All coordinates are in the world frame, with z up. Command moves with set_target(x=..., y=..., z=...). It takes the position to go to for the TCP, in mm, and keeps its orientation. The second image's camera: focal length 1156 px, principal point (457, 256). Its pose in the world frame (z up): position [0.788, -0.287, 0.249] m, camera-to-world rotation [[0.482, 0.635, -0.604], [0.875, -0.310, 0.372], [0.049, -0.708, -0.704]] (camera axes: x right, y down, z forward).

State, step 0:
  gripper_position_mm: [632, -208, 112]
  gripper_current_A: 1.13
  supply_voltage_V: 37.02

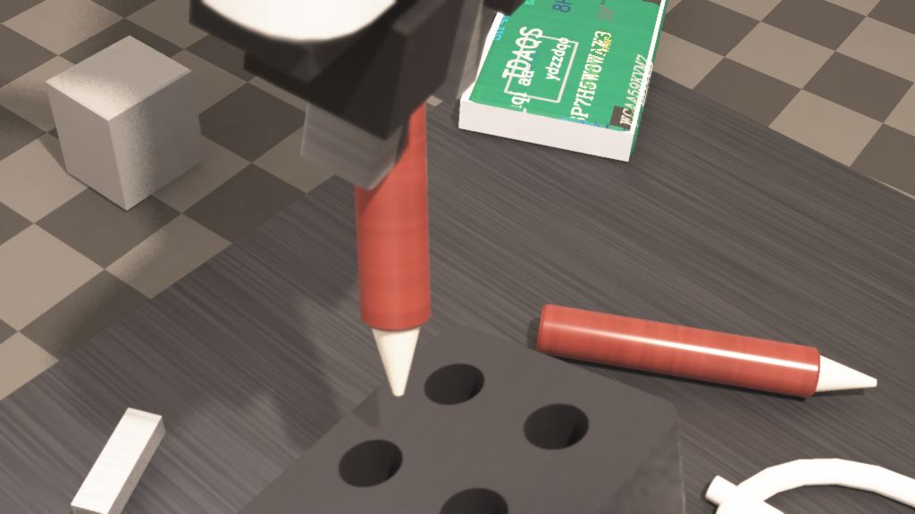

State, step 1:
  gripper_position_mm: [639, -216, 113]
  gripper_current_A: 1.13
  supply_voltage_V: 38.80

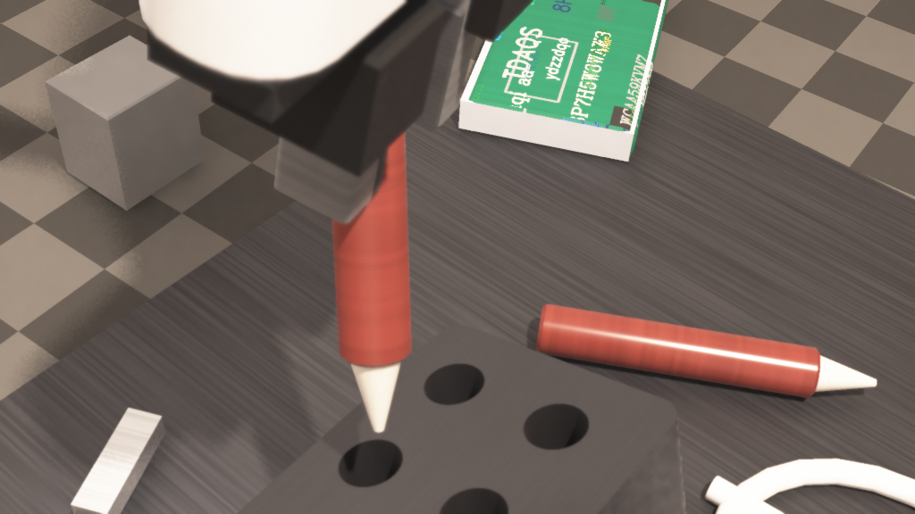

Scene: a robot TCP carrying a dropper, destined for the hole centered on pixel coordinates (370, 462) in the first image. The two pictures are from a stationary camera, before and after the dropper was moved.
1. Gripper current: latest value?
1.13 A
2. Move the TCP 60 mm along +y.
set_target(x=639, y=-156, z=113)
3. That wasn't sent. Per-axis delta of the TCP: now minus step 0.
[7, -8, 1]
